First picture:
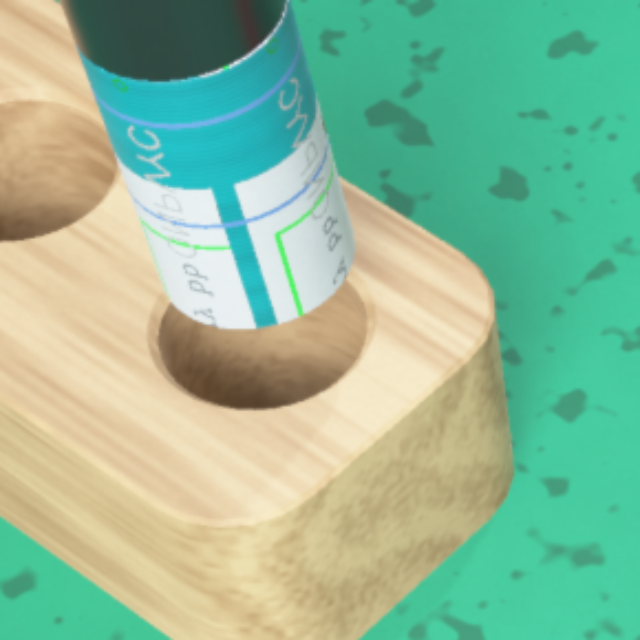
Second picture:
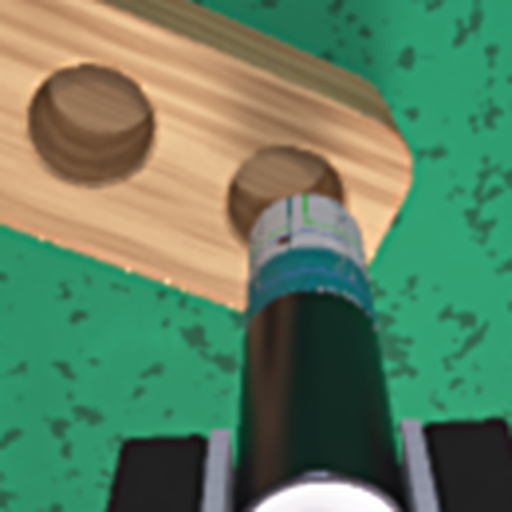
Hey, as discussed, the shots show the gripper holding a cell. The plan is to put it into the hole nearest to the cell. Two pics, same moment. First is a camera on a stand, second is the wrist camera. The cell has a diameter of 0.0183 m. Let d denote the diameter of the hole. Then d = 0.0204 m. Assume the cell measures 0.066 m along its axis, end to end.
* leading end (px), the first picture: [258, 260]
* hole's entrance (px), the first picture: [261, 324]
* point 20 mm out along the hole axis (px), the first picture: [226, 172]
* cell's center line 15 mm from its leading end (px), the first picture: [220, 138]
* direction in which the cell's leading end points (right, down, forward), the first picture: [0.05, 0.55, 0.83]
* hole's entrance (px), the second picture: [286, 203]
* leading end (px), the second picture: [306, 245]
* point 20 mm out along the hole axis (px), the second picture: [296, 259]
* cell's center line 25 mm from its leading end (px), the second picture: [310, 330]
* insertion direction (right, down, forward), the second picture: [-0.10, -0.38, 0.92]
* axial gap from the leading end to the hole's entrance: 11.5 mm
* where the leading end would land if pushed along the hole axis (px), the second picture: [300, 214]
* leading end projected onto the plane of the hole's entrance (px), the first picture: [277, 344]
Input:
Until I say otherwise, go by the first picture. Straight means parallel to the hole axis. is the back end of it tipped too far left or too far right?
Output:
left
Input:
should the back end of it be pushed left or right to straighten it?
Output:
right
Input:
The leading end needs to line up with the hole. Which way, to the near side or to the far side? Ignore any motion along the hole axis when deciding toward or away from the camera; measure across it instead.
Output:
far side
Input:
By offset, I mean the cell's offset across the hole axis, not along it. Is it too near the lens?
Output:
Yes
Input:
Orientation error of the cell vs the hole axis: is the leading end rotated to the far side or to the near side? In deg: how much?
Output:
1.9° to the near side
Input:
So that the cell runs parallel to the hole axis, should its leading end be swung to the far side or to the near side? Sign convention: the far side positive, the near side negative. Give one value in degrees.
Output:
1.9
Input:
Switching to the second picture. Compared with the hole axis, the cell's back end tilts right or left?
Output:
left
